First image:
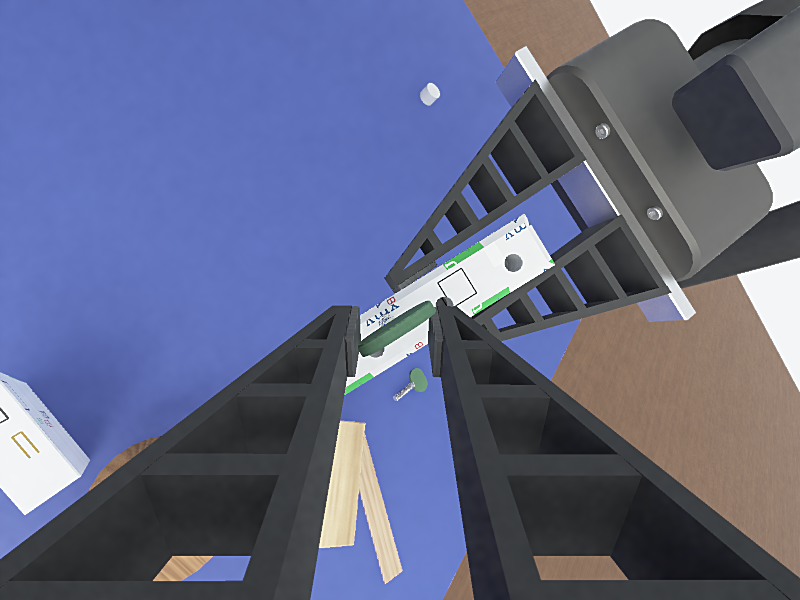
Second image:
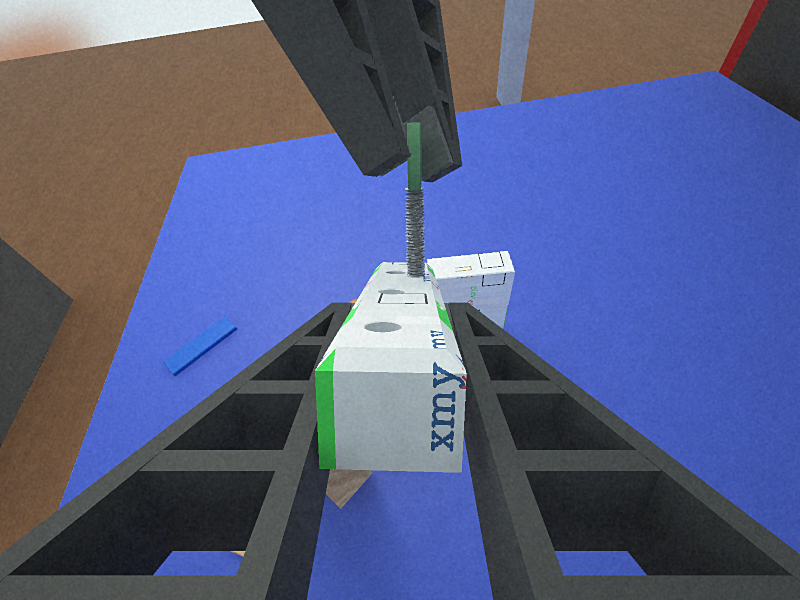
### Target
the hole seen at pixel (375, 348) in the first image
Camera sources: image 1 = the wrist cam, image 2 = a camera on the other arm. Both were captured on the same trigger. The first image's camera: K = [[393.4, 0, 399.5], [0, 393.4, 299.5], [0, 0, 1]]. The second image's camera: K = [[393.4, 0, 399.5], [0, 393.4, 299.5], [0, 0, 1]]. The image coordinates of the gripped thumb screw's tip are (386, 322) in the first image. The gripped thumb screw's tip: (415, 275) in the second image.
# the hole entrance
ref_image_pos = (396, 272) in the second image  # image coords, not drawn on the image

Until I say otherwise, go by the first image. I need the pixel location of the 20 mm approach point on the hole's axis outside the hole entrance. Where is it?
(371, 359)

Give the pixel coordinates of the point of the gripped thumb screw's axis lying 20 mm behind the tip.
(392, 325)

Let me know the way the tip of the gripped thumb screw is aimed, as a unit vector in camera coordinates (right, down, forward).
[-0.12, 0.01, 0.99]

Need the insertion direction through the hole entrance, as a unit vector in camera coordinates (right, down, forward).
[-0.01, -0.02, 1.00]

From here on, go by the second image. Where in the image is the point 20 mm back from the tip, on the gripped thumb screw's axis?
(414, 197)

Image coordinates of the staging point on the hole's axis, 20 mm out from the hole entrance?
(396, 199)

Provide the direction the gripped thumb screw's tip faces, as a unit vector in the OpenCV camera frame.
[0.03, 0.94, 0.33]

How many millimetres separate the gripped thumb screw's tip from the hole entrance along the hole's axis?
0.4 mm

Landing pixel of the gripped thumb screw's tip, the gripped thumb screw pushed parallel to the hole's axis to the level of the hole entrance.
(415, 277)

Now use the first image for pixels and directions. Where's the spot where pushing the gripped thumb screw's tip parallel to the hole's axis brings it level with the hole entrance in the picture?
(386, 321)

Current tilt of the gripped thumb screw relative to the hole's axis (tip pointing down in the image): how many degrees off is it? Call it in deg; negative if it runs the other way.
2

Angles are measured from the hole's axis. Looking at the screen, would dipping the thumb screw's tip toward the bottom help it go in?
No

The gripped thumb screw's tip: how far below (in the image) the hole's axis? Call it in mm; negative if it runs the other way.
-8.5

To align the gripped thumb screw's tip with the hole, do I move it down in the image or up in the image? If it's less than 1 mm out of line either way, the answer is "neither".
Down

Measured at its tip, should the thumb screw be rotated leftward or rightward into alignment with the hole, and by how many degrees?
Rightward, 6°

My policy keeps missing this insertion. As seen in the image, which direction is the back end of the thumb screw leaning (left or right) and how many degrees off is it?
Right, 6 degrees

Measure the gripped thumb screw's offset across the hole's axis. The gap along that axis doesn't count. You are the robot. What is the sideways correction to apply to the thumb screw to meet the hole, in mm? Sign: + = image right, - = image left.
-3.4 mm

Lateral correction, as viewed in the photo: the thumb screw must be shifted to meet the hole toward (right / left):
Left
